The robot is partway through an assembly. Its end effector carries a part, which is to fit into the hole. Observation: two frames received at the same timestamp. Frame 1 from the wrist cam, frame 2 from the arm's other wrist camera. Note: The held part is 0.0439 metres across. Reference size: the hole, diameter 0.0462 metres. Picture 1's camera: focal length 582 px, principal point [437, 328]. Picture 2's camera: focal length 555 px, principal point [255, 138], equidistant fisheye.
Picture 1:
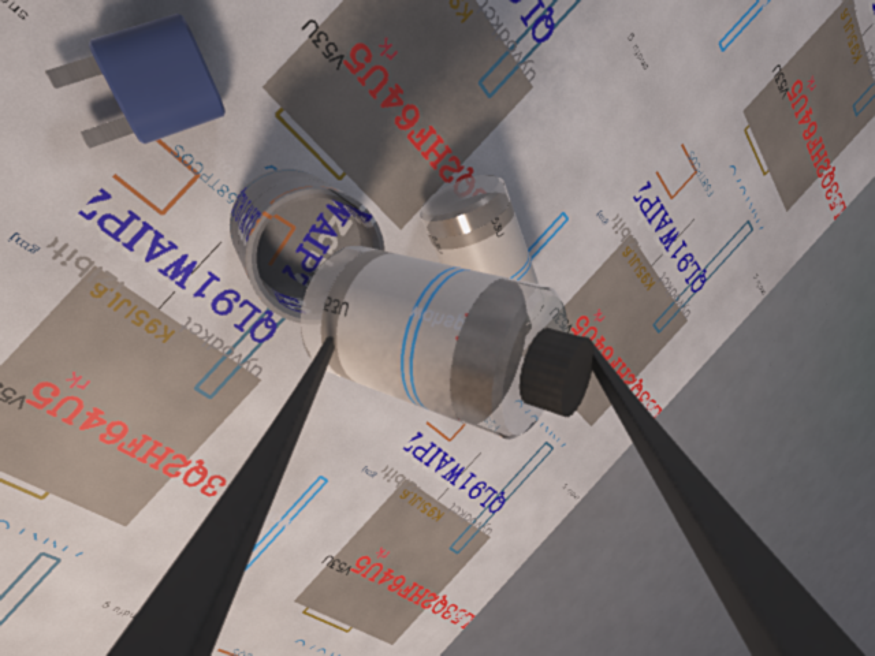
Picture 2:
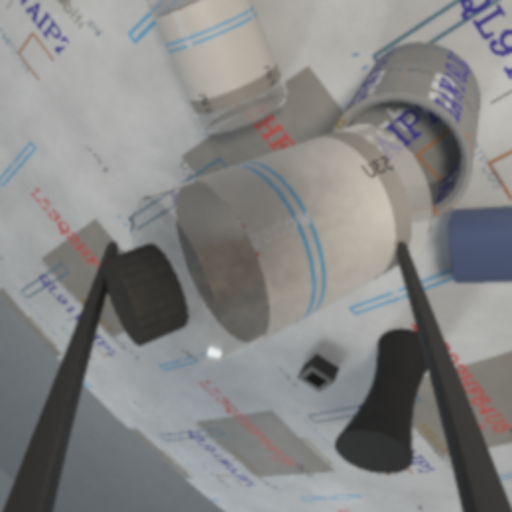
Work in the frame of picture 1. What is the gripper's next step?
Swing the part's back end 31° left, pivoting on its leading end. Move the part 8.6 mm up in the image. Then slide it straight in.
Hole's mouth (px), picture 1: [318, 259]
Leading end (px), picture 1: [344, 308]
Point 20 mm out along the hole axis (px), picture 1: [331, 273]
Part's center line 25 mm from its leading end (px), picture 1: [402, 325]
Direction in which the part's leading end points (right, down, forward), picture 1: [-0.82, -0.24, 0.52]
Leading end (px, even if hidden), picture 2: [380, 192]
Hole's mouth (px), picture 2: [398, 162]
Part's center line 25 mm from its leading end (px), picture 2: [318, 220]
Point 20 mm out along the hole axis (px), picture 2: [387, 190]
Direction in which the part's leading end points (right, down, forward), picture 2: [0.82, -0.26, 0.51]
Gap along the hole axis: 34.7 mm
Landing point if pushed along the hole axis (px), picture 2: [401, 141]
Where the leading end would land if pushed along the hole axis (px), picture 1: [321, 280]
